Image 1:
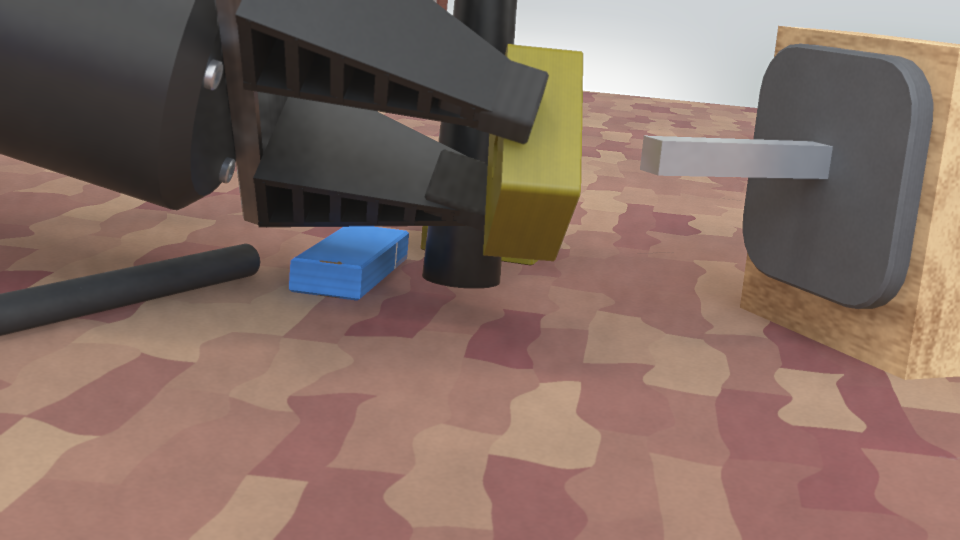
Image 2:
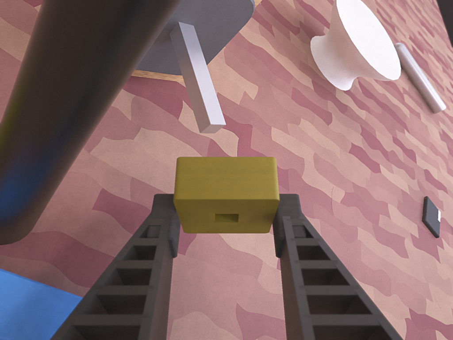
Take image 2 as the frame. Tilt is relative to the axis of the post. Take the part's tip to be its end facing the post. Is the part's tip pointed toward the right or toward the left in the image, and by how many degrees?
Toward the right, 15°
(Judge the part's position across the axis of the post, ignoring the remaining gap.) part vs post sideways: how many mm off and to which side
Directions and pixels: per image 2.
0.7 mm, left
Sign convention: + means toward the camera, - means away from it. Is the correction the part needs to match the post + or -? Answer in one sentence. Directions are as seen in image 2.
The correction is +.
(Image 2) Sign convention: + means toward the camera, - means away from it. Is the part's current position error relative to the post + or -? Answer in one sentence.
The error is -.
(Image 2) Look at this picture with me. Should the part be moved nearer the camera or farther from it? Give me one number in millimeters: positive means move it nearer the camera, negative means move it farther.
+0.9 mm
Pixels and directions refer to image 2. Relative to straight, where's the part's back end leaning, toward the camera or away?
It's leaning toward the camera.
